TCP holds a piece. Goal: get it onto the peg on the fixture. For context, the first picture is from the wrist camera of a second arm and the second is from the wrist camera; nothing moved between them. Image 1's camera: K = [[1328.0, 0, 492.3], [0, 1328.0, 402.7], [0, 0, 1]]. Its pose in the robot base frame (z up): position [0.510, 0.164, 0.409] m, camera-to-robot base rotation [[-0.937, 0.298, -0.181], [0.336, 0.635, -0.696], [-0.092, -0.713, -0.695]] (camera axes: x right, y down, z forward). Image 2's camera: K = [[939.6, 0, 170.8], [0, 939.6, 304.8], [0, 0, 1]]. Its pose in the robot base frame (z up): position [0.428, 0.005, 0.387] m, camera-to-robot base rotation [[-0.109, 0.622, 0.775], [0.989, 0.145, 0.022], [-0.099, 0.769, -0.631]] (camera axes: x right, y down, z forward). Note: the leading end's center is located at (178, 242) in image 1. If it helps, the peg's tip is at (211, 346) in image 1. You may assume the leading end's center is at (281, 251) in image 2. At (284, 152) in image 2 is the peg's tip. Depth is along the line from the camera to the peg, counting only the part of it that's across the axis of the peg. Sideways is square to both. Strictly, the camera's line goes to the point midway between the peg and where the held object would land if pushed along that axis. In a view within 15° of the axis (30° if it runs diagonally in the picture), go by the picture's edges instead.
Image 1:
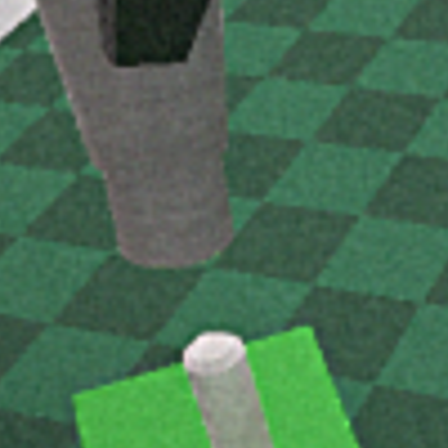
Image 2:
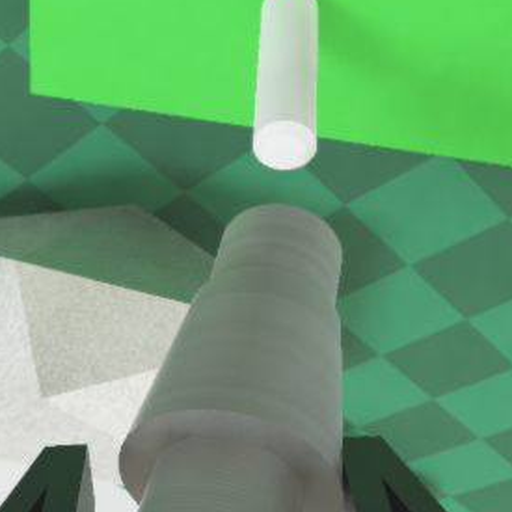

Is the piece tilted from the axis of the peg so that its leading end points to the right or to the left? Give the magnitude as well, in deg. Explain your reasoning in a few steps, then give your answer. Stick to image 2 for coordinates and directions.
Leading end at (281, 251)
30 mm back along its center line: (237, 445)
If it were straight, that would be at (273, 471)
The difference has a component of 36.6 px to the left
At about 10.17 px/mm, that's 36.6 / 10.17 = 3.6 mm
Its back end leans asin(3.6 / 30) = 7° that way, so its leading end points to the right
Final answer: 7 degrees right
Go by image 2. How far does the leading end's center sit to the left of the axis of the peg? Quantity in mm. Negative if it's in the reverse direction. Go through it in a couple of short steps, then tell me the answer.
Leading end at (281, 251), peg at (284, 152)
Gap along the axis ≈ 18.0 mm
Pushed straight on, it lands at (284, 151)
Its miss has a component of 0.0 px to the right
Scale that way ≈ 7.61 px/mm
Offset = 0.0 / 7.61 = 0.0 mm
Final answer: 0.0
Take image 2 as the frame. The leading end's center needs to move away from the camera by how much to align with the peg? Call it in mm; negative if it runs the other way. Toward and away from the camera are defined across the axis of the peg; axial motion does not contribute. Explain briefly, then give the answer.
Image 2: leading end at (281, 251), peg at (284, 152)
Image 1: leading end at (178, 242), peg at (211, 346)
Let g be the gap along the axis, d the offset away from image 2's camera, and s the offset to the right in image 2
s ≈ 0.0 mm
In image 2 it looks 11.8 mm out along the axis: 0.66 g + 0.75 d = 11.8
In image 1 it looks 14.0 mm out along the axis: 0.78 g - 0.11 d - 0.62 s = 14.0
Solving: g = 17.9 mm, d = -0.1 mm
Final answer: +0.1
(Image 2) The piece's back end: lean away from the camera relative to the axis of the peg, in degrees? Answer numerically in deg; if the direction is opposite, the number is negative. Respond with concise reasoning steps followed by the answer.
Leading end at (281, 251)
30 mm back along its center line: (237, 445)
If it were straight, that would be at (273, 471)
The difference has a component of 20.2 px nearer to the camera
At about 5.19 px/mm, that's 20.2 / 5.19 = 3.9 mm
Its back end leans asin(3.9 / 30) = 7° that way, so its leading end points further from the camera
Final answer: -7
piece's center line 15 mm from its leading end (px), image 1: (156, 131)
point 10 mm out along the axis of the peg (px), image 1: (192, 290)
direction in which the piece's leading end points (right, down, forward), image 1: [0.04, 0.82, 0.57]
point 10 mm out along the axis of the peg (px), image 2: (282, 205)
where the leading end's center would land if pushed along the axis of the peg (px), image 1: (211, 346)
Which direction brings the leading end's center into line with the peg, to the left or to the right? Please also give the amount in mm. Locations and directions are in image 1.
0.1 mm left
